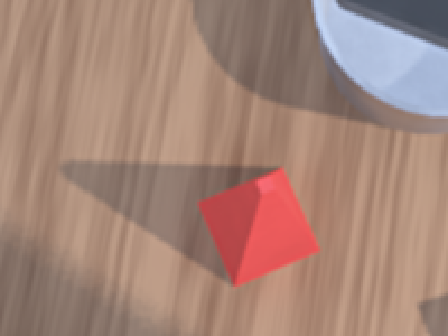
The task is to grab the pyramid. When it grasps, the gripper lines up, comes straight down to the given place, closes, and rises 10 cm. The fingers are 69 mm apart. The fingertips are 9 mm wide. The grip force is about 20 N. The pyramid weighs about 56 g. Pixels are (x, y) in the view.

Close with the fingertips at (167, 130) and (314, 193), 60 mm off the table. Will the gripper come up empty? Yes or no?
Yes
